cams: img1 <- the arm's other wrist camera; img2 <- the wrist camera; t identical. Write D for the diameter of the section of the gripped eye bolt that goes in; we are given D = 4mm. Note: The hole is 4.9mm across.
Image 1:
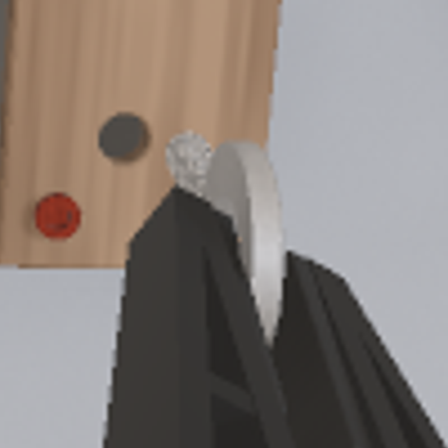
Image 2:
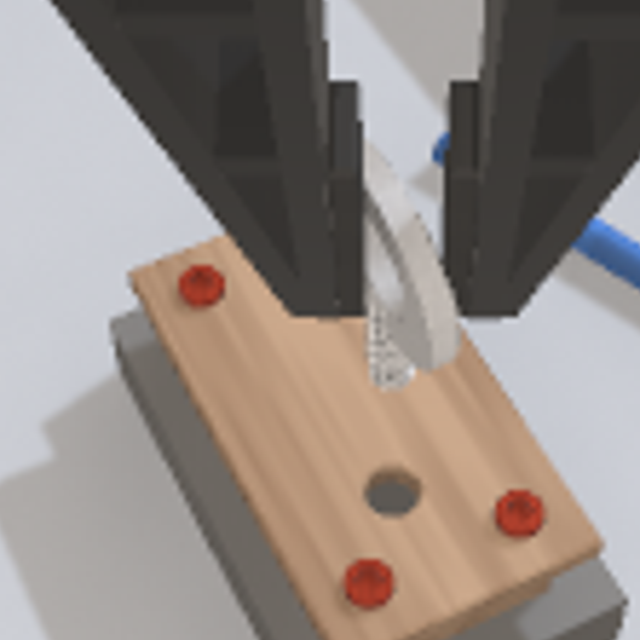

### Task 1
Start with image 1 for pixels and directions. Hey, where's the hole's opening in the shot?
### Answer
[124, 140]
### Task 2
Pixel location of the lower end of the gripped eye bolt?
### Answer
[186, 152]
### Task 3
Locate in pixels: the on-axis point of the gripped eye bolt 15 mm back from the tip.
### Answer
[223, 227]
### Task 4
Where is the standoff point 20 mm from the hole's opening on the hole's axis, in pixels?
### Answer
[186, 204]
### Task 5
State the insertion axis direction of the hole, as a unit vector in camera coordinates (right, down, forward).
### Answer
[-0.09, -0.21, 0.97]
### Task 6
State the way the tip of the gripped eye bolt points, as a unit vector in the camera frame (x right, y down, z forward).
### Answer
[0.00, -0.33, 0.94]
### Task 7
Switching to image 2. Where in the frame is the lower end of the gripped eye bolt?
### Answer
[391, 369]
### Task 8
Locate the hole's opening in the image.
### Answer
[391, 490]
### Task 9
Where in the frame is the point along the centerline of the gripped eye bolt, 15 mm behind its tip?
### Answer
[390, 285]
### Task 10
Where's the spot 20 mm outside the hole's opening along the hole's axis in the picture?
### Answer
[392, 365]
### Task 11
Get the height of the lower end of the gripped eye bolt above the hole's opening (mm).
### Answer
14.4
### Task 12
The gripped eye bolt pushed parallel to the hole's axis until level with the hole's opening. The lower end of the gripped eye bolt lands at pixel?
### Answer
[390, 457]
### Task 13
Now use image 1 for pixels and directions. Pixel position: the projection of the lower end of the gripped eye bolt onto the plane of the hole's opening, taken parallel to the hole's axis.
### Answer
[142, 109]
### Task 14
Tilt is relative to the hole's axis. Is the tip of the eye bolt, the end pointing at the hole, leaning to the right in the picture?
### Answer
Yes
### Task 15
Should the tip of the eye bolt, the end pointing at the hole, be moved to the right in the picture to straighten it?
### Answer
No
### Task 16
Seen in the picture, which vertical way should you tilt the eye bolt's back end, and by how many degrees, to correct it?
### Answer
Up, 7°
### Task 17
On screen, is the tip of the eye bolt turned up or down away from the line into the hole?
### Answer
up
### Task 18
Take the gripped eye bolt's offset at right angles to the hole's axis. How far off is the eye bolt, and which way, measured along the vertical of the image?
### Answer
3.0 mm toward the top
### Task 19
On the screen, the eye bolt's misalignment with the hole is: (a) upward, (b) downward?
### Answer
(a) upward
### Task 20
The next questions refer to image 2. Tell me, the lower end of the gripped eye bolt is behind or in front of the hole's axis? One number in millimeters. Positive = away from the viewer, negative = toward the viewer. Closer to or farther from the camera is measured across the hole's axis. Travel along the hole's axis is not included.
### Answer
+3.4
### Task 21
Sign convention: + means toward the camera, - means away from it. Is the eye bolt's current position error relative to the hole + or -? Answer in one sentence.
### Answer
The error is -.
